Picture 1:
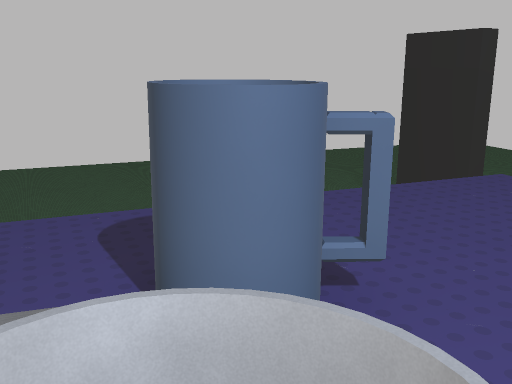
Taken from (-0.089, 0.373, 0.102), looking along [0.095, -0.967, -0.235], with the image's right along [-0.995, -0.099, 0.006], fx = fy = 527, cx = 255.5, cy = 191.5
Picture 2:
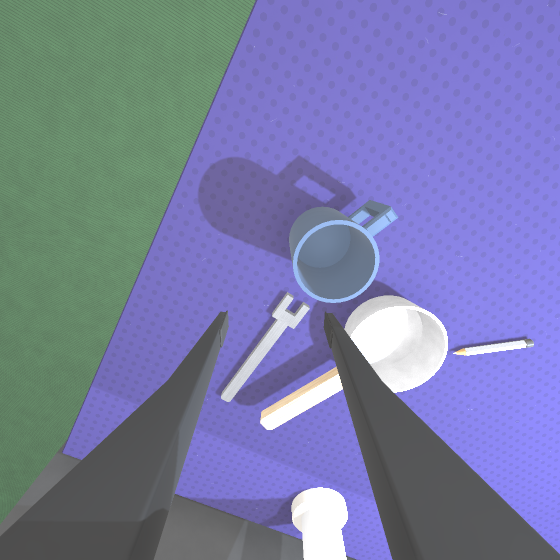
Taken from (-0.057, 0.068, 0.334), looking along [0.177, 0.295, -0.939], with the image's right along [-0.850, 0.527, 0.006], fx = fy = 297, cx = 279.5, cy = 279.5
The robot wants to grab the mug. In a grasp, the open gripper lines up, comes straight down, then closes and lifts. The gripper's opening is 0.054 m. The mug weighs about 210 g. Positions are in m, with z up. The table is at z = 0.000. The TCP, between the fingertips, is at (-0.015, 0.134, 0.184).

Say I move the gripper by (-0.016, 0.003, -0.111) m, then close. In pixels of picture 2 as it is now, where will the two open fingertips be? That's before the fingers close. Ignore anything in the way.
(263, 255) and (322, 256)

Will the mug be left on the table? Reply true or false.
false

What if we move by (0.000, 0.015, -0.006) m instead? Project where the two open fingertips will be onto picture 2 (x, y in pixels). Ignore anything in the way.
(244, 332) and (334, 333)

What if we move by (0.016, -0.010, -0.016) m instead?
(202, 306) and (290, 307)

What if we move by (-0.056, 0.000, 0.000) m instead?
(314, 268) and (416, 269)

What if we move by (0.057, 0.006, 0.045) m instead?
(118, 433) and (236, 434)

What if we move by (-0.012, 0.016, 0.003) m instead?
(262, 333) and (357, 334)

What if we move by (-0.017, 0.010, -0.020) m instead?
(265, 302) and (351, 303)

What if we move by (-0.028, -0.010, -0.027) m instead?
(262, 265) and (349, 266)

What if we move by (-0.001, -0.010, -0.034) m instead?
(229, 283) and (311, 283)
